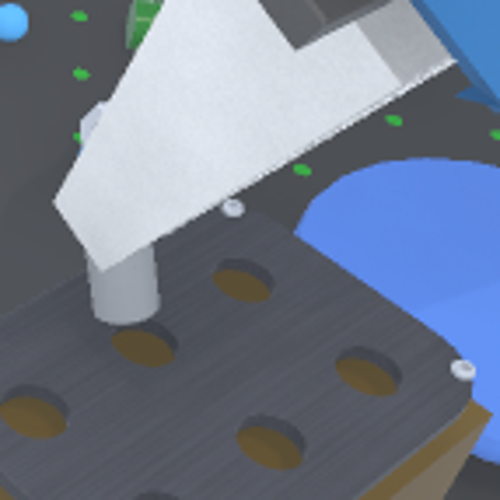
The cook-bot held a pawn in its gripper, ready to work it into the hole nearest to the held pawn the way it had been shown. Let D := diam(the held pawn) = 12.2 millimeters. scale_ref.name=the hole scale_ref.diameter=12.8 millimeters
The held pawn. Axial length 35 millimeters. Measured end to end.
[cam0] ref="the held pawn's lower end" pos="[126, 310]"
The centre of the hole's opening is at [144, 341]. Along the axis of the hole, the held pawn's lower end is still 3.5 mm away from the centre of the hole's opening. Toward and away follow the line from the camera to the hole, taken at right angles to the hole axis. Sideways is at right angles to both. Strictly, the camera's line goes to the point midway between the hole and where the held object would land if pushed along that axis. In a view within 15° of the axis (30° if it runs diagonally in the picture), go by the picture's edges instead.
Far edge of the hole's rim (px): [152, 320]
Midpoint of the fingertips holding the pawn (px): [113, 216]
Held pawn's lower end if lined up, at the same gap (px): [149, 328]
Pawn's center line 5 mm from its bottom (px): [123, 286]
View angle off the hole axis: 48 degrees
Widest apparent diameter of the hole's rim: 69 px
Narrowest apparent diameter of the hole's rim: 46 px
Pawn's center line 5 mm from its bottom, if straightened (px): [133, 291]
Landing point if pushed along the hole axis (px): [122, 323]
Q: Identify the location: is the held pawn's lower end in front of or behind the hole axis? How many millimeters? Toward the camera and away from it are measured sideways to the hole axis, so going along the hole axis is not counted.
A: Behind, 3 mm
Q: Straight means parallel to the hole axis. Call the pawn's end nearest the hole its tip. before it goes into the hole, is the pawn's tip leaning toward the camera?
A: yes
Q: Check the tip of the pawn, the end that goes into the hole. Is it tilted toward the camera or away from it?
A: Toward the camera
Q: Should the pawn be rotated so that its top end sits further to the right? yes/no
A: yes
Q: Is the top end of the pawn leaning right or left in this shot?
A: Left.
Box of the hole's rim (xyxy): [111, 317, 178, 366]
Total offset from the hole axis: 6 mm
